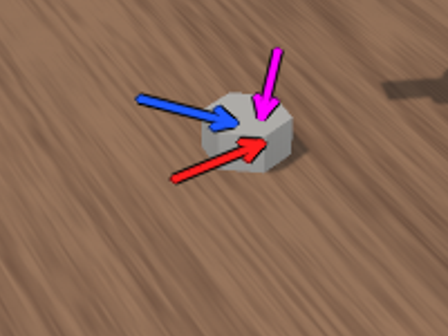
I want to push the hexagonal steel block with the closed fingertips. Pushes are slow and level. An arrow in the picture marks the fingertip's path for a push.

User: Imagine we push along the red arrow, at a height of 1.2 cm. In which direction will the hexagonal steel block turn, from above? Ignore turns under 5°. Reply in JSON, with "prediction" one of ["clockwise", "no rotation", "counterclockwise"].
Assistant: {"prediction": "counterclockwise"}
